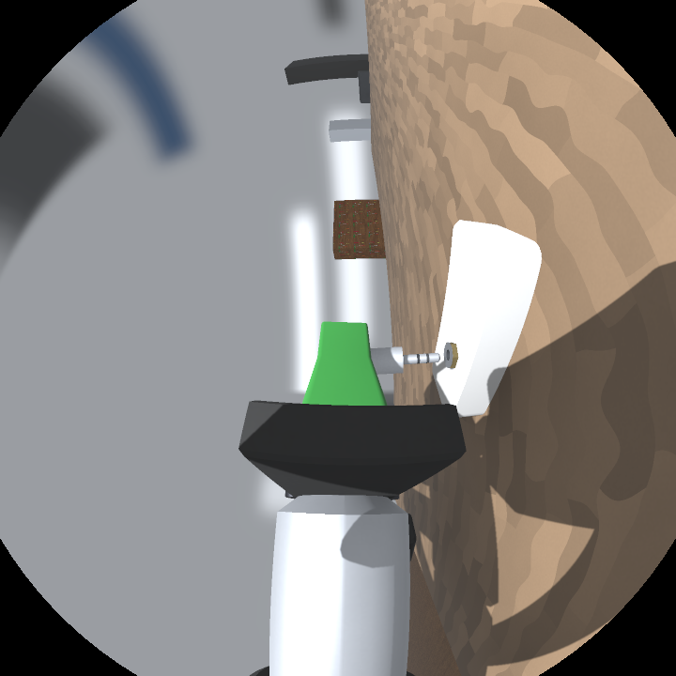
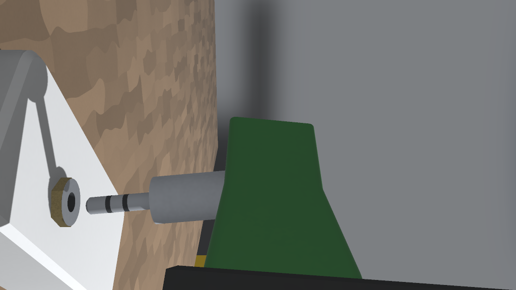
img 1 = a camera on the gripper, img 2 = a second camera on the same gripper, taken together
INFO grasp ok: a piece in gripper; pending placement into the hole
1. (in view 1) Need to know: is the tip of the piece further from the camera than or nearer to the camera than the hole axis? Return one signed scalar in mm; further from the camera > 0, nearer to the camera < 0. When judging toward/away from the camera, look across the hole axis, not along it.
-1

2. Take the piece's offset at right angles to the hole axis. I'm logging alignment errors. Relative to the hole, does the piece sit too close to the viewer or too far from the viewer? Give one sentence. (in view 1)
It sits too close to the viewer.

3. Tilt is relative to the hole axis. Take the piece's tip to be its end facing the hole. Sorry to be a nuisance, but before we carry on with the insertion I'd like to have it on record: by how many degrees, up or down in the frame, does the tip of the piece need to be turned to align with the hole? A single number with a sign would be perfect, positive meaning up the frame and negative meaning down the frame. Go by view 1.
-2°

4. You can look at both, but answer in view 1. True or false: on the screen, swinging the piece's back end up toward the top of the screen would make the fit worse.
False

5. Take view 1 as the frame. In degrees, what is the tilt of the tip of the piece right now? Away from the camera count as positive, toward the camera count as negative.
-6°

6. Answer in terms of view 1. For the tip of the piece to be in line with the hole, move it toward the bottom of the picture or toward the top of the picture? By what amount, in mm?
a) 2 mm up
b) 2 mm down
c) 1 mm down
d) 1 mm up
d

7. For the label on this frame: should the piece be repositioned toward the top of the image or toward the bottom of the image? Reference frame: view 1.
Top
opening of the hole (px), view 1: (448, 355)
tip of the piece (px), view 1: (439, 357)
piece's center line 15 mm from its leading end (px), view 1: (399, 360)
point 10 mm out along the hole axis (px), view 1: (422, 355)
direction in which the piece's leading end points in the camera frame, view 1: [0.98, -0.06, -0.19]
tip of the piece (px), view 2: (88, 206)
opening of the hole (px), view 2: (71, 202)
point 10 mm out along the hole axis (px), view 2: (119, 202)
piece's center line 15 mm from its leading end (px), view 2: (160, 199)
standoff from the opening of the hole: 4 mm
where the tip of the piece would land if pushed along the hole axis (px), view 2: (69, 206)
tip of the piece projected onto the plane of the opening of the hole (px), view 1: (448, 357)

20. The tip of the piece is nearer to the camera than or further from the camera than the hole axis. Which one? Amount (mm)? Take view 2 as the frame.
nearer, 1 mm
